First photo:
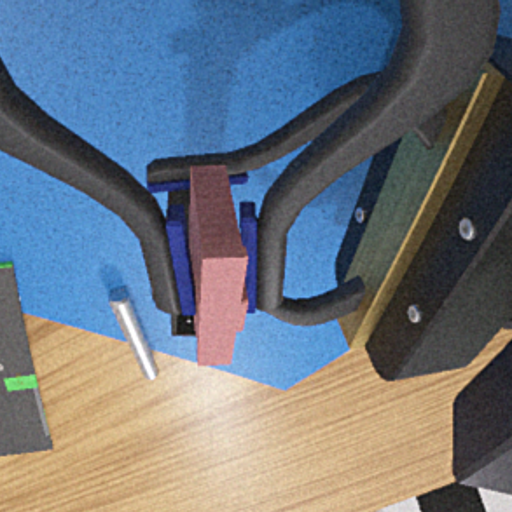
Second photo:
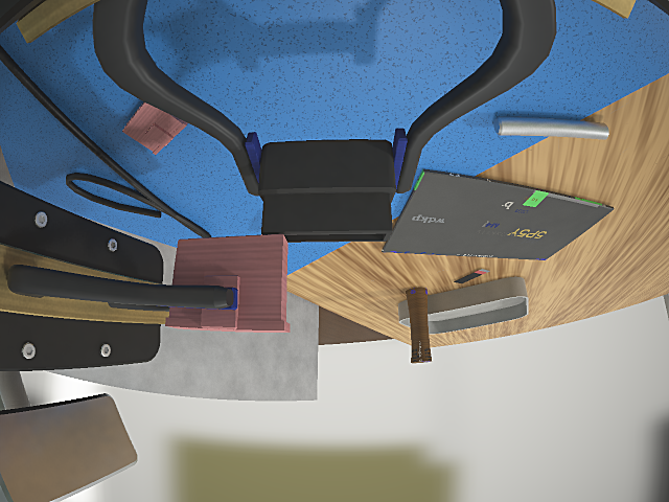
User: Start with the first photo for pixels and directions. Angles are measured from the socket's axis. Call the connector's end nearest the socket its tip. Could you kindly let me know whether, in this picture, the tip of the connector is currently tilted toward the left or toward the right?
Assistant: The tip is tilted toward the left.
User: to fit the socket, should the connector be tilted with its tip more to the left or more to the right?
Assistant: right
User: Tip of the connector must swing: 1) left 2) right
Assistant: 2
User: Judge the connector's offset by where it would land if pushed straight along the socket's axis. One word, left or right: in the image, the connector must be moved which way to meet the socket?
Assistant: left
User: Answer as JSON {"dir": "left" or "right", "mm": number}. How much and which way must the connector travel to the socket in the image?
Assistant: {"dir": "left", "mm": 2.4}
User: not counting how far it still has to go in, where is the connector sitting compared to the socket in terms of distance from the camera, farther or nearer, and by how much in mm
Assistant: nearer, 22.9 mm
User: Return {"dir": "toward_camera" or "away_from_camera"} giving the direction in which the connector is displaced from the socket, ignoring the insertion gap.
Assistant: {"dir": "toward_camera"}
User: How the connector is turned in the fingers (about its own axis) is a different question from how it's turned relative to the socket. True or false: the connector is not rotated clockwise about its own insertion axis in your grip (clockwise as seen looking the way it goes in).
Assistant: False
